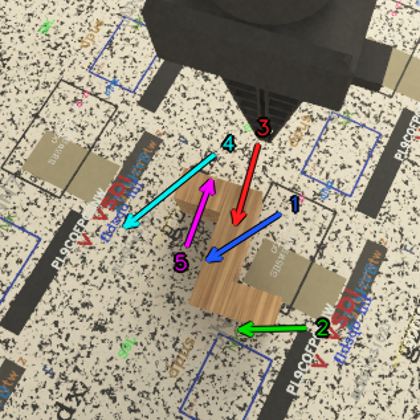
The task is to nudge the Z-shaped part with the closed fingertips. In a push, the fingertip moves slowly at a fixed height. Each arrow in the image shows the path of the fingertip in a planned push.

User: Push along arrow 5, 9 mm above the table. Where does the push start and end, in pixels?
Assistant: From [187, 245] to [210, 181]

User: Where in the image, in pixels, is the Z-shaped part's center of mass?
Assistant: [228, 251]

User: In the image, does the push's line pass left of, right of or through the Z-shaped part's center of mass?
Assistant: Left of it

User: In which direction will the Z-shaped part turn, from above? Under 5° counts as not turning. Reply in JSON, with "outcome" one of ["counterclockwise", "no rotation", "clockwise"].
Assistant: {"outcome": "clockwise"}
